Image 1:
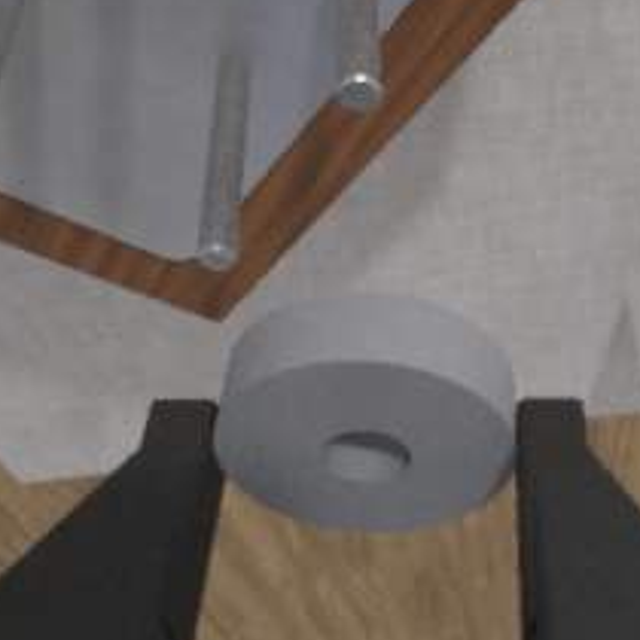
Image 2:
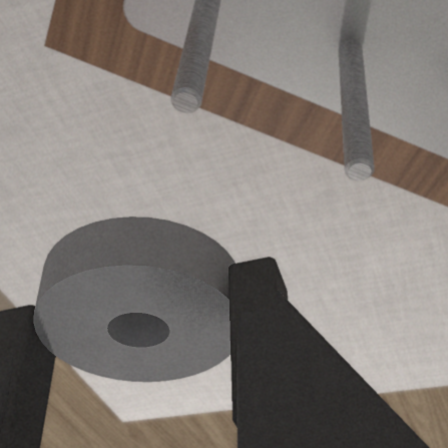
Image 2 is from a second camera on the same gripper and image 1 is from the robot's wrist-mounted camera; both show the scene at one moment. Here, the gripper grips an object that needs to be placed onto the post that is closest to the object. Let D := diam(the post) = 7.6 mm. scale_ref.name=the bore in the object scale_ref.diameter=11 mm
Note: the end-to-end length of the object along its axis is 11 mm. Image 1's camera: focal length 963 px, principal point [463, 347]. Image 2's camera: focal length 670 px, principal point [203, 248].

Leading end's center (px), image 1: [372, 387]
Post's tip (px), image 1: [358, 96]
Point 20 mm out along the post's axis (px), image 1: [361, 181]
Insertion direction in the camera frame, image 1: [-0.08, -0.80, 0.59]
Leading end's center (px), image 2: [142, 282]
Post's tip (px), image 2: [185, 102]
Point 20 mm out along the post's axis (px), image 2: [174, 154]
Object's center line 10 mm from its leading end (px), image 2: [138, 327]
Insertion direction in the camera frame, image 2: [0.11, -0.73, 0.68]
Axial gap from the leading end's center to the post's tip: 57.9 mm
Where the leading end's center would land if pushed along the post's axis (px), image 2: [182, 103]
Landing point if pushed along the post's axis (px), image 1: [363, 96]

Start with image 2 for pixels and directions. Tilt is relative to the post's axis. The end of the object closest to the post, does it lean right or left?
It leans left.

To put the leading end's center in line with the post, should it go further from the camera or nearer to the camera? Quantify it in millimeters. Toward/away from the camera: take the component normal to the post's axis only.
Nearer, 0.4 mm

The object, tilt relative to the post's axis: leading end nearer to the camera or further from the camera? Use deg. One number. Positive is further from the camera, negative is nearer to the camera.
-1.2
